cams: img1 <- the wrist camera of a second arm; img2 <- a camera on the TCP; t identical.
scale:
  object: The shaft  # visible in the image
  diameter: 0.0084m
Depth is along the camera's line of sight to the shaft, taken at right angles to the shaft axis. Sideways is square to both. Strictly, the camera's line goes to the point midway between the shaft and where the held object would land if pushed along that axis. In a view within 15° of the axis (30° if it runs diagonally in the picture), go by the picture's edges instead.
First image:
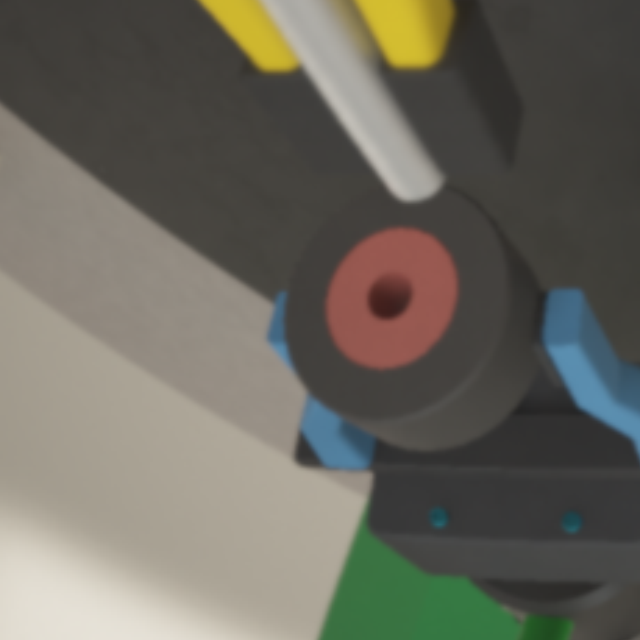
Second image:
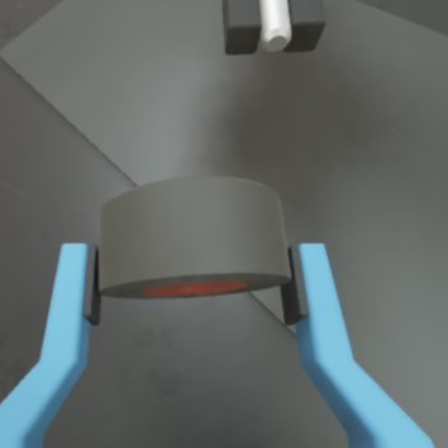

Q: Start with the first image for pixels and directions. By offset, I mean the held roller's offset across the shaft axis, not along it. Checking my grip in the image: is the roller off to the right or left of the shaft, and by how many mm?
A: Left, 15 mm

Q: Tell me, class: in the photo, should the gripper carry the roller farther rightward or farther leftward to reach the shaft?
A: It should carry it farther rightward.

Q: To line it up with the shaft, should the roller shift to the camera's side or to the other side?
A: the camera's side

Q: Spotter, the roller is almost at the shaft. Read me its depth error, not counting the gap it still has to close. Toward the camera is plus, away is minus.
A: -23 mm

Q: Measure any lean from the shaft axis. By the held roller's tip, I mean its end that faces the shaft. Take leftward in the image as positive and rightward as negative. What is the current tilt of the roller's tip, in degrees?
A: 4°

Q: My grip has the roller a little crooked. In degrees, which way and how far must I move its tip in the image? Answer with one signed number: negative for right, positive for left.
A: -4°

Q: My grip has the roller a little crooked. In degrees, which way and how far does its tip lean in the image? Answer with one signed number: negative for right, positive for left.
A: 4°
